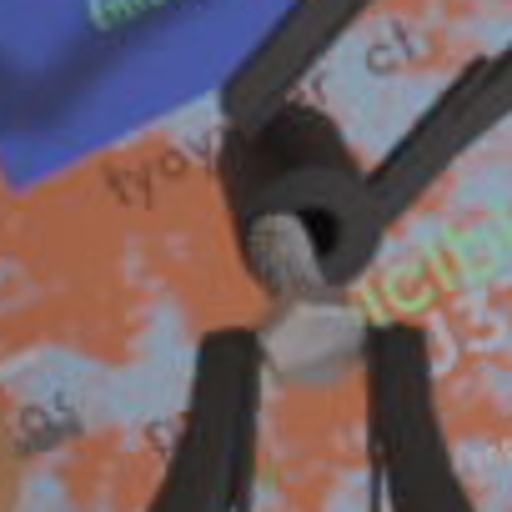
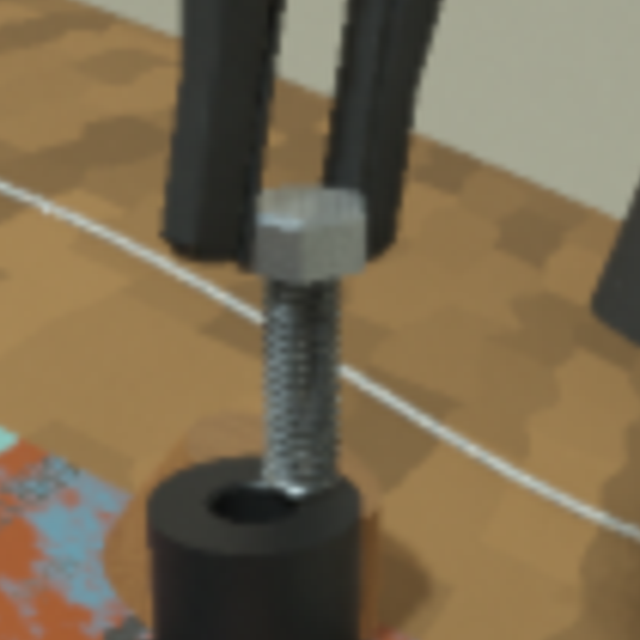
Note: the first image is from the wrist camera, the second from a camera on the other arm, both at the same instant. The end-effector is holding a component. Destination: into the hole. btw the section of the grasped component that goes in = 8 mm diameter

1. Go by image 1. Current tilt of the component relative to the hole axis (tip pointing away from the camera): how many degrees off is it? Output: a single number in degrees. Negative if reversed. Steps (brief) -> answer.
If it were straight, the component would be seen about 31° from end-on
It's seen about 31° from end-on
Its rear end leans 31 - 31 = 0°
=> 0
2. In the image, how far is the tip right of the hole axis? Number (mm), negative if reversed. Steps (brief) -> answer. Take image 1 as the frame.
Tip at (276, 236), hole at (311, 235)
Gap along the axis ≈ 1.4 mm
Pushed straight in, it lands at (274, 231)
Its miss has a component of 33.2 px left
Scale that way ≈ 6.79 px/mm
Offset = 33.2 / 6.79 = 4.9 mm
=> -4.9
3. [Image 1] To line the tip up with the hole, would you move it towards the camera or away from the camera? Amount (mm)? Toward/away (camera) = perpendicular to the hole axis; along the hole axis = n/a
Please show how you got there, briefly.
Image 1: tip at (276, 236), hole at (311, 235)
Image 2: tip at (302, 477), hole at (254, 501)
Let g be the gap along the axis, d the offset away from image 1's camera, and s the offset to the right in image 1
s ≈ -4.9 mm
In image 1 it looks -1.8 mm out along the axis: 0.53 g + 0.85 d + 0.02 s = -1.8
In image 2 it looks 2.4 mm out along the axis: 0.89 g + 0.25 d - 0.38 s = 2.4
Solving: g = 1.4 mm, d = -2.9 mm
=> away, 2.9 mm
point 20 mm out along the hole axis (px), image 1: (340, 308)
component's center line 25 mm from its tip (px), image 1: (309, 331)
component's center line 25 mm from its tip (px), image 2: (301, 245)
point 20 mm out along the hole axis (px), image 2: (250, 317)
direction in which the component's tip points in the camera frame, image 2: [0.00, 0.90, 0.44]
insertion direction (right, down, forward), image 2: [0.00, 0.90, 0.44]
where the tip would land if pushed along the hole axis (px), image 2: (302, 489)
